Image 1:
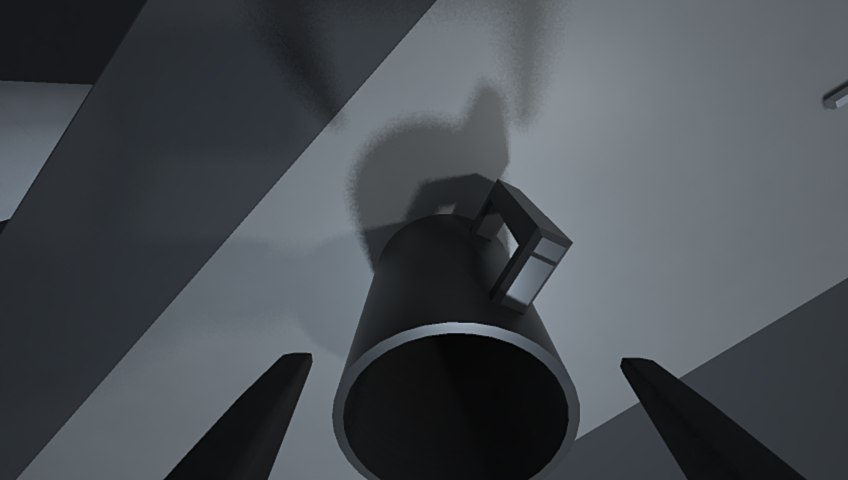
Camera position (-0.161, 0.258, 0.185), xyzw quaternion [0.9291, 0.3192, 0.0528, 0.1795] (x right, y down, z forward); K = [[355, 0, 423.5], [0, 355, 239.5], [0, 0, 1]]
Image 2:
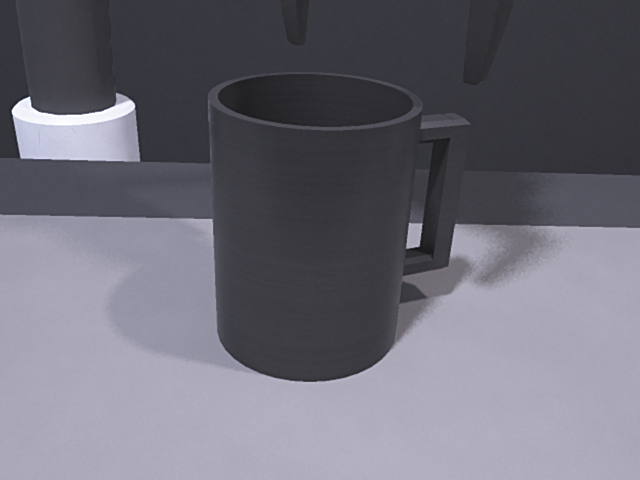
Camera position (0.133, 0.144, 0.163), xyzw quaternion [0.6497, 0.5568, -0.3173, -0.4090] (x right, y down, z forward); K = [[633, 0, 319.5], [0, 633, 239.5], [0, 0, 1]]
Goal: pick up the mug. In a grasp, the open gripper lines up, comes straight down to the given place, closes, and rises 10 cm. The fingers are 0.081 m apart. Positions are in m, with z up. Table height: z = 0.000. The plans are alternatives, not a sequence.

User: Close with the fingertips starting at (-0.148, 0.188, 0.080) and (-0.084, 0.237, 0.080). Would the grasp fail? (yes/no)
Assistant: no

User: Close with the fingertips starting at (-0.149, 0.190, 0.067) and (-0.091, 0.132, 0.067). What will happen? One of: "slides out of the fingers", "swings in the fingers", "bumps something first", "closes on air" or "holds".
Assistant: slides out of the fingers

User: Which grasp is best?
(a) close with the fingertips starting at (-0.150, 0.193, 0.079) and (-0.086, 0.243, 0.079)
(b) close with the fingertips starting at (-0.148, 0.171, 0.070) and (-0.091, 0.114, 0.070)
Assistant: (a)

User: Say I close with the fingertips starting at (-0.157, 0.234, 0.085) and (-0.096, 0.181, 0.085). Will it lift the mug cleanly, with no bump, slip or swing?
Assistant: Yes.

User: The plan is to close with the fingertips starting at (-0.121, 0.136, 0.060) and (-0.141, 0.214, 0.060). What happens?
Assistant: It slips out as the fingers close.

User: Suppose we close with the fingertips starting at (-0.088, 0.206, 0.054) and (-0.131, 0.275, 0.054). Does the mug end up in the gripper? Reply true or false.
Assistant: true

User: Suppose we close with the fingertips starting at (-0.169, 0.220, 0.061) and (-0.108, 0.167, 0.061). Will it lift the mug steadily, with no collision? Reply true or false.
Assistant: true

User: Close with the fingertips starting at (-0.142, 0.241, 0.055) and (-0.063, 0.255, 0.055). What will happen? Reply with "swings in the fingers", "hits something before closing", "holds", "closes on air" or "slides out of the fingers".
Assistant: holds
